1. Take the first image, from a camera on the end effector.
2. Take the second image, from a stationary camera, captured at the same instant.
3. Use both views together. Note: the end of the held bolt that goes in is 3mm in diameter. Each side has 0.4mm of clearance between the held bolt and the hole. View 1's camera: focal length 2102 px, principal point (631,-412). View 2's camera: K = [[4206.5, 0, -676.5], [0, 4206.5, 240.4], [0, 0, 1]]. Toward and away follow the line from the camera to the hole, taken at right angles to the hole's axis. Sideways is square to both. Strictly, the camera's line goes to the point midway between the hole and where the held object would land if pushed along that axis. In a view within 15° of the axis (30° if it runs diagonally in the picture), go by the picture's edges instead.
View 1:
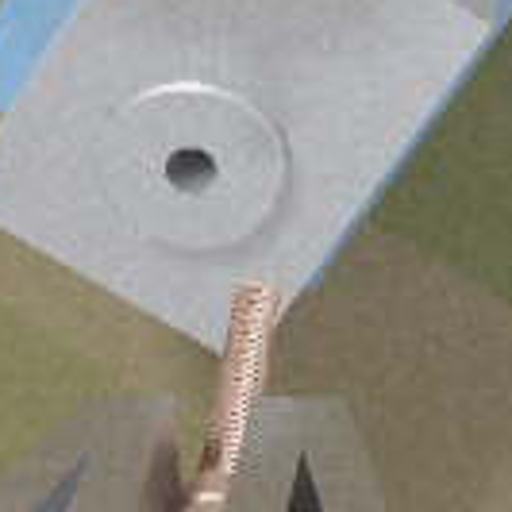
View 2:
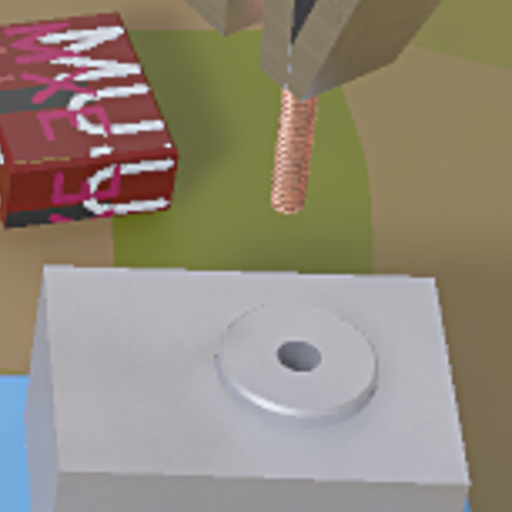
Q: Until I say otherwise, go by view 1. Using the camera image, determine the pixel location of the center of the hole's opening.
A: (191,170)
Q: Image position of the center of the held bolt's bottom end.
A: (257,296)
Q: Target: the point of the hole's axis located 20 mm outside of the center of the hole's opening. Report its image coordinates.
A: (121,344)
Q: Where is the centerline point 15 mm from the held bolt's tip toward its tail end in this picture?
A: (228,447)
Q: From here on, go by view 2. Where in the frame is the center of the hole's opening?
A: (299,356)
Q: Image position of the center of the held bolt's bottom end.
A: (287,203)
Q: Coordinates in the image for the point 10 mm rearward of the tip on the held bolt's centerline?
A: (298,112)
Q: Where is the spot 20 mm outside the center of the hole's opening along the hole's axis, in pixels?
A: (331,187)
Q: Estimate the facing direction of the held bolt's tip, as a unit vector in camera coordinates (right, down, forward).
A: [0.06, 0.76, 0.65]
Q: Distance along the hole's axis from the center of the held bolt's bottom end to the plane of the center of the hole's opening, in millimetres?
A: 11.6 mm
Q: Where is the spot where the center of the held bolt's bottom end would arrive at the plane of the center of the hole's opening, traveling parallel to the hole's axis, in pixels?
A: (269,298)
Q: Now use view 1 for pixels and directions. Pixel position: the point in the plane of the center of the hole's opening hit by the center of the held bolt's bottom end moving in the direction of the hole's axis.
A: (287,200)
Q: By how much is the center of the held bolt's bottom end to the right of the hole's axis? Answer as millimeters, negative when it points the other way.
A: 7.2
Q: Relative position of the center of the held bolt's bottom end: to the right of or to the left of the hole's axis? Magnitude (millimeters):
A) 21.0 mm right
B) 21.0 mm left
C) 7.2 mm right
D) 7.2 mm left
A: C
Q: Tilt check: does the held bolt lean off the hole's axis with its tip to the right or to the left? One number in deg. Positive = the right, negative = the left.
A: -4
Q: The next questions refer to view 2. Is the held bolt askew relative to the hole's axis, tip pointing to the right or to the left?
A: right
